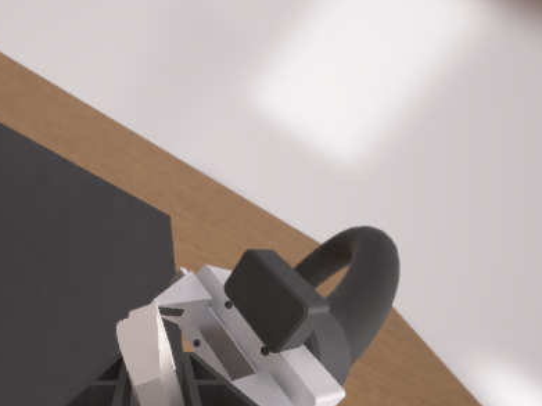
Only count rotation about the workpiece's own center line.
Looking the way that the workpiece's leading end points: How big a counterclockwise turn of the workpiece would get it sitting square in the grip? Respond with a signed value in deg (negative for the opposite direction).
-17.6

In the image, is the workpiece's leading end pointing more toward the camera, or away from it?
away
